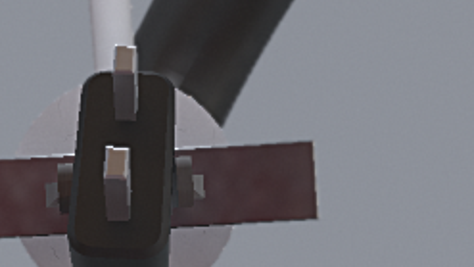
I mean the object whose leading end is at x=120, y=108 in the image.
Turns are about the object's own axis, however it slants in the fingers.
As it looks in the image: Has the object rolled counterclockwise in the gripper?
no
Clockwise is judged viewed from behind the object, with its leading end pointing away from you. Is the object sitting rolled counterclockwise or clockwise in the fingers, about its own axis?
counterclockwise
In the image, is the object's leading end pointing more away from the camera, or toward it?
toward
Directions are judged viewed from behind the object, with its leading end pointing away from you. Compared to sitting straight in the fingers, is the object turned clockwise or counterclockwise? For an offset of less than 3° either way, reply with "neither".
counterclockwise
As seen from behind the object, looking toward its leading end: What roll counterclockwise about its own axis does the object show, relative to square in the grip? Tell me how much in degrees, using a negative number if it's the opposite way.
7
